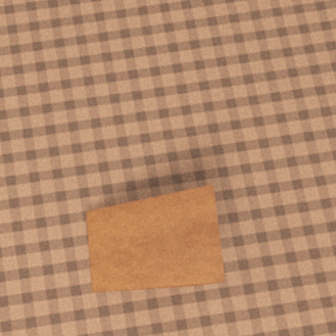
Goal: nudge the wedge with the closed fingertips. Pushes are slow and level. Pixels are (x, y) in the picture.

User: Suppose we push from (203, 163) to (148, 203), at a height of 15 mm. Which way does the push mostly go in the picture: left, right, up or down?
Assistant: left

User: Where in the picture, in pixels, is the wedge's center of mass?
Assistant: (160, 244)

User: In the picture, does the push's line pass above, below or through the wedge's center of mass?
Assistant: Above it

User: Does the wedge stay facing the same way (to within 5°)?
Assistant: No.
